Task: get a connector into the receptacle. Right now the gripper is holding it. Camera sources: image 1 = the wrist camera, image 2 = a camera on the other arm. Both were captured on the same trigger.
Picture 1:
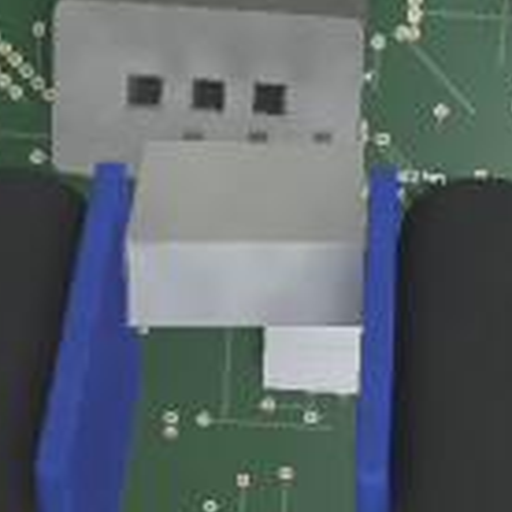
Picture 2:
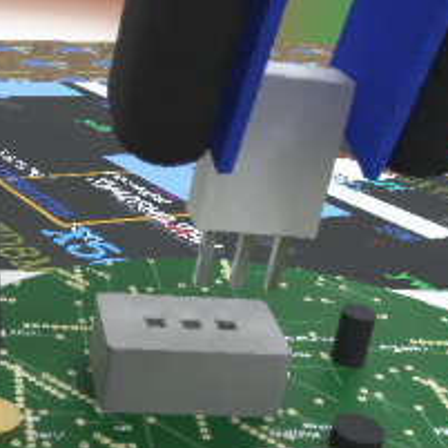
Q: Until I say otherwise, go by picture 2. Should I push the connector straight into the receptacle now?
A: Not yet. Swing the connector's back end 3 degrees left, pivoting on its tip. Turn it 3 degrees clockwise, as seen from its back end. Move the connector 5.0 mm left. Then guide it straight in.
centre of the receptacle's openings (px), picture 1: (206, 96)
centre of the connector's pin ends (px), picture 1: (258, 140)
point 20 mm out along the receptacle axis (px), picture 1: (180, 177)
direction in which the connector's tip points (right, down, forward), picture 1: [-0.05, -0.33, 0.94]
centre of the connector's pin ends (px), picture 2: (235, 285)
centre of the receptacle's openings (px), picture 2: (191, 322)
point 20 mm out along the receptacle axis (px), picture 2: (213, 190)
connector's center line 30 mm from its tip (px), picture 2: (285, 73)
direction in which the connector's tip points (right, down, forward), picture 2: [-0.15, 0.91, 0.38]
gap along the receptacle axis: 6.7 mm
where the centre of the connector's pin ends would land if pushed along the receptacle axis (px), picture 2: (227, 328)
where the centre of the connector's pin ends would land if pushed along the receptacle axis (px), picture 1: (265, 114)

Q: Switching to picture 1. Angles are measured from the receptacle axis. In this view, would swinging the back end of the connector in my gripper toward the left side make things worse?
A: No

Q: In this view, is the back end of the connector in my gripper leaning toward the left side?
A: No
